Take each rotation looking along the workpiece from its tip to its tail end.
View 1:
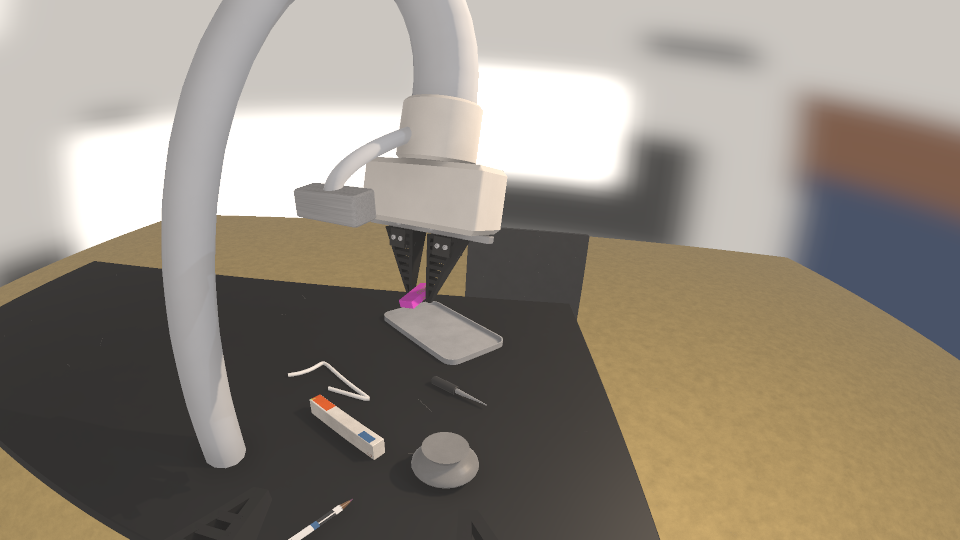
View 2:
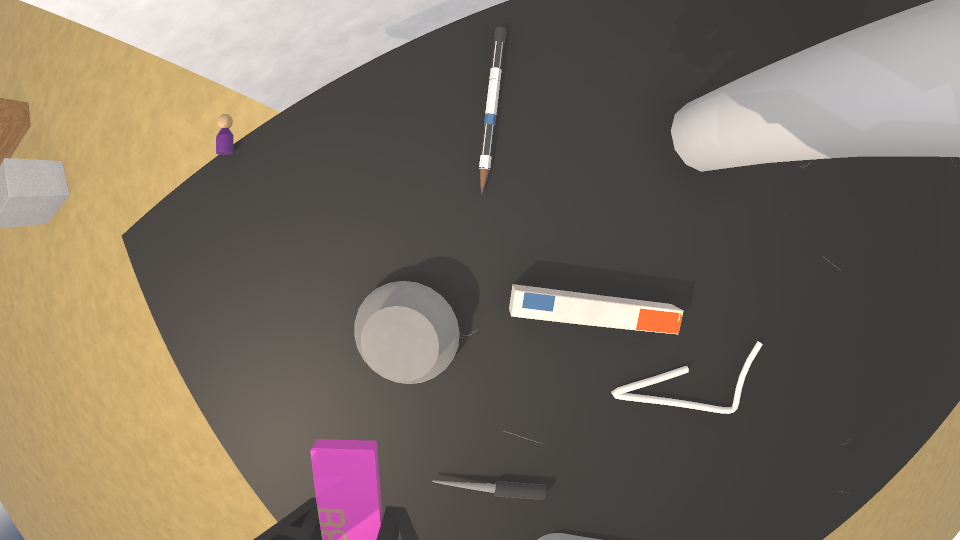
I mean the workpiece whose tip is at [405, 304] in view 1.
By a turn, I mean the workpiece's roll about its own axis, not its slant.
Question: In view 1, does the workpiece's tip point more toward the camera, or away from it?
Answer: Toward
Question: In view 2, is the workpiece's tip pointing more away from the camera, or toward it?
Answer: Toward
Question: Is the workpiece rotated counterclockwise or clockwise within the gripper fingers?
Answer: Counterclockwise
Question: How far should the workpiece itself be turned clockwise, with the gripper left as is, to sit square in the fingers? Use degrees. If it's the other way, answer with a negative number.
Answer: 10
